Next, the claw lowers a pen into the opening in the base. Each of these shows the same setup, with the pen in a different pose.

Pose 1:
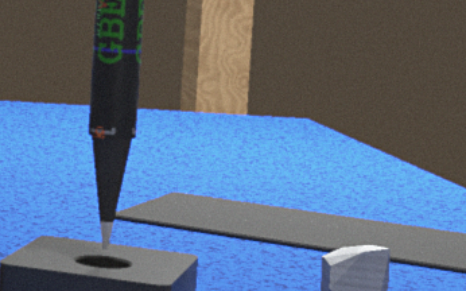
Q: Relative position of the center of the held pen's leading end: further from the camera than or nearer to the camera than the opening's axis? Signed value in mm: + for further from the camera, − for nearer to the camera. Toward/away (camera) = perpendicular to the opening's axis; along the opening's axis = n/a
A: 0.2
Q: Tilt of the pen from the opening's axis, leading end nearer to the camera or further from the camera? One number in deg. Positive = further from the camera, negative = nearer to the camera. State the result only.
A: 0

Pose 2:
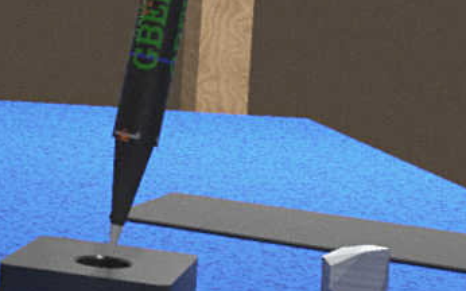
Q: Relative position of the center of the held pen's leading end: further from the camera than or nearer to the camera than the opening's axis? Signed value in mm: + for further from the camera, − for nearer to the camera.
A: 3.5
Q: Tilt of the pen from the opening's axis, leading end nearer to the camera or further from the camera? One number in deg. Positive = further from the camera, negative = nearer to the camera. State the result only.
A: -5

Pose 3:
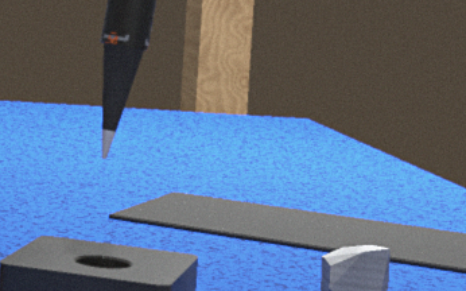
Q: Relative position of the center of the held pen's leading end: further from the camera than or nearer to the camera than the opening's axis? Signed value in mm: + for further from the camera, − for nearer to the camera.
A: -1.8
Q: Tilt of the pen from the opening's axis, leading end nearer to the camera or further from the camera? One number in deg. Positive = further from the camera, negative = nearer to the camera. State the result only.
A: -6

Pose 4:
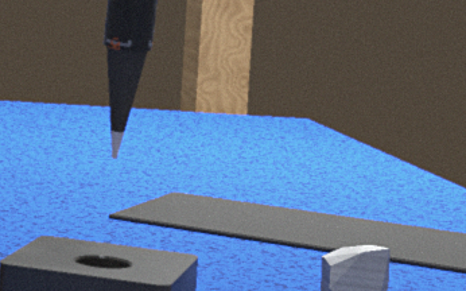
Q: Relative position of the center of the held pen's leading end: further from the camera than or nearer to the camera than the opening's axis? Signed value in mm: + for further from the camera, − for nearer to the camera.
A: -2.4
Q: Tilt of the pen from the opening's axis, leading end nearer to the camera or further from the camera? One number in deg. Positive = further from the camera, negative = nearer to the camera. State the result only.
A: 7

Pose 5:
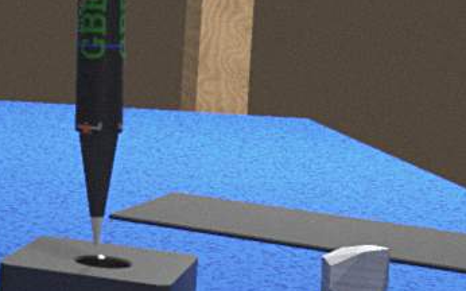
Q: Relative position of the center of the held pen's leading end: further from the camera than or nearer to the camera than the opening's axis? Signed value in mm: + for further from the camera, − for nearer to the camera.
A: -0.4
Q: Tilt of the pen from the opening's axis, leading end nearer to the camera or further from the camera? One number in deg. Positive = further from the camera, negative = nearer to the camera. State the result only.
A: 0

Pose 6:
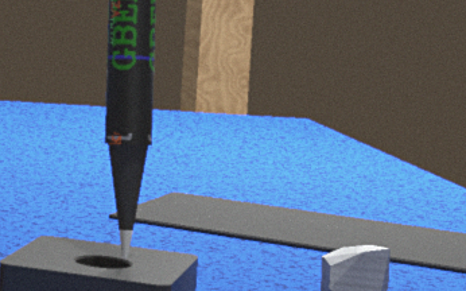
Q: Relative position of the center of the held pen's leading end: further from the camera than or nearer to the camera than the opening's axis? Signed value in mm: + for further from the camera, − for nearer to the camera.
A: 1.7
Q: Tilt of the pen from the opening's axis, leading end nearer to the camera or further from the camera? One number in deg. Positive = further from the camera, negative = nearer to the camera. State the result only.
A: -8

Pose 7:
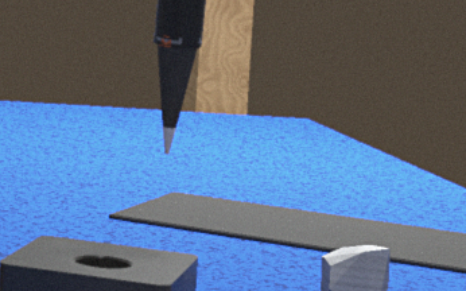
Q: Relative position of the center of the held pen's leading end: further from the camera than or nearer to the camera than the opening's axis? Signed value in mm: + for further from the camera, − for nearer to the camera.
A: 6.9
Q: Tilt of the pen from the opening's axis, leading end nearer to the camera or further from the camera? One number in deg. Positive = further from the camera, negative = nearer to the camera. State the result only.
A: 7
